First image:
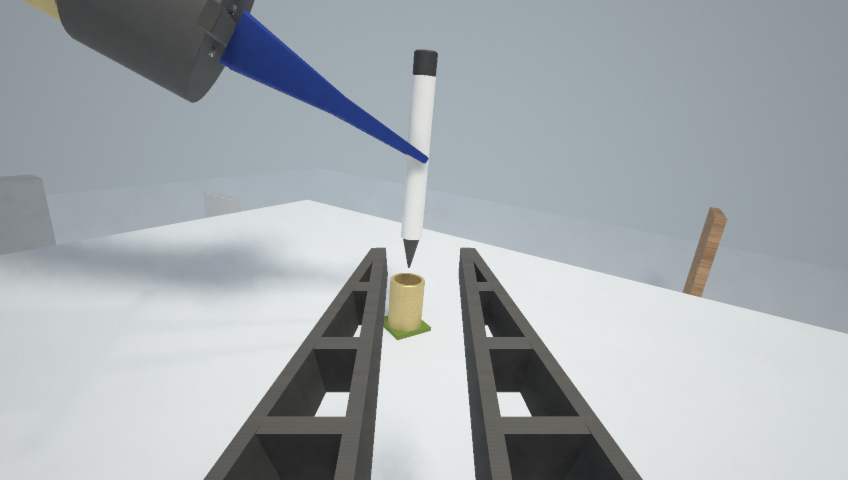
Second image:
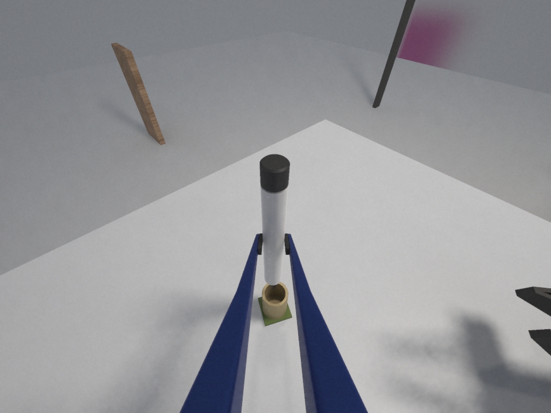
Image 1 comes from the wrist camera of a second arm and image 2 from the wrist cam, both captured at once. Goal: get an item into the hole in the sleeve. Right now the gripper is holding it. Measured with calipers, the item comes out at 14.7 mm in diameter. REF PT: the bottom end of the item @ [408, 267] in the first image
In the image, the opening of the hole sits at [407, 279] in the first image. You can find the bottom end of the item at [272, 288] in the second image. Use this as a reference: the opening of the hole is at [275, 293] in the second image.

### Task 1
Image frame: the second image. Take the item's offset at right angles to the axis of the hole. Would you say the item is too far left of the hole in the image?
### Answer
Yes

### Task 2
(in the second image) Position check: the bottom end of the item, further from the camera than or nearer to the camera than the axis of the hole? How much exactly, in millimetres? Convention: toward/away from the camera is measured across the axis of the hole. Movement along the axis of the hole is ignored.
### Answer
Further, 1 mm
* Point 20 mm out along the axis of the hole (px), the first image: [409, 253]
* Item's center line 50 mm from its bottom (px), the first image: [414, 200]
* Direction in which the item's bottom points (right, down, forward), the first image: [-0.09, 0.95, 0.31]
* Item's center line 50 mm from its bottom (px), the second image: [273, 261]
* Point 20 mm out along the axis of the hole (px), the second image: [275, 283]
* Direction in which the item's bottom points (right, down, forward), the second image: [-0.02, 0.69, 0.73]
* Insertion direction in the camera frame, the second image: [-0.02, 0.69, 0.73]
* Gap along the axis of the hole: 8 mm
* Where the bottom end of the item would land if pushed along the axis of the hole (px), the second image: [272, 292]
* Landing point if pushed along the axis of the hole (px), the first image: [408, 278]

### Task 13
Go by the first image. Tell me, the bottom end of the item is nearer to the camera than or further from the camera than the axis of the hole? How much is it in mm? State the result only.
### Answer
Further, 2 mm
